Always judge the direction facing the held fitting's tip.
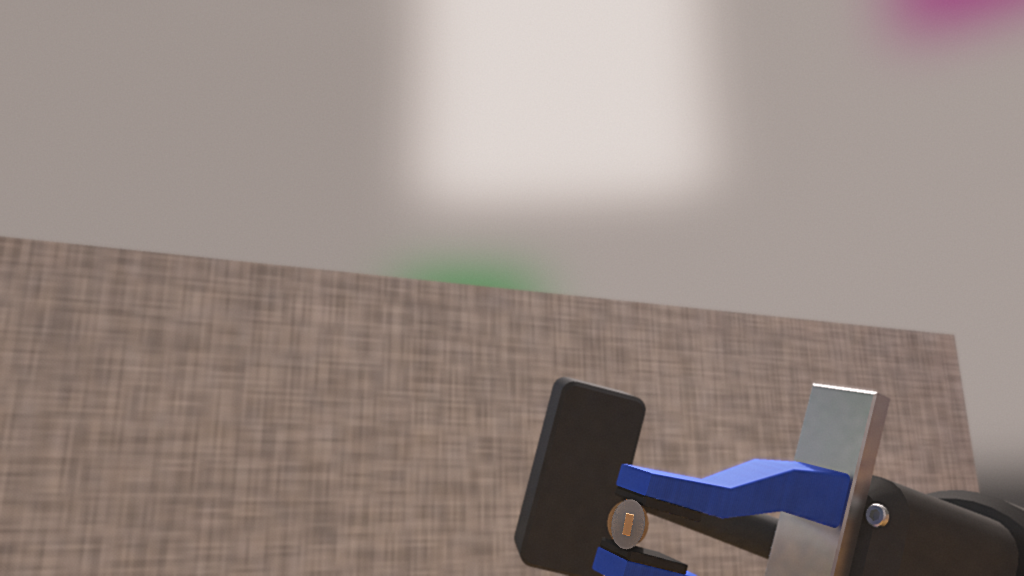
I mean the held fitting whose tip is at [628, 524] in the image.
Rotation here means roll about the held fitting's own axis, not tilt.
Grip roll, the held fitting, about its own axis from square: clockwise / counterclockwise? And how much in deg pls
counterclockwise, 5°
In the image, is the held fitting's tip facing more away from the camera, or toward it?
toward
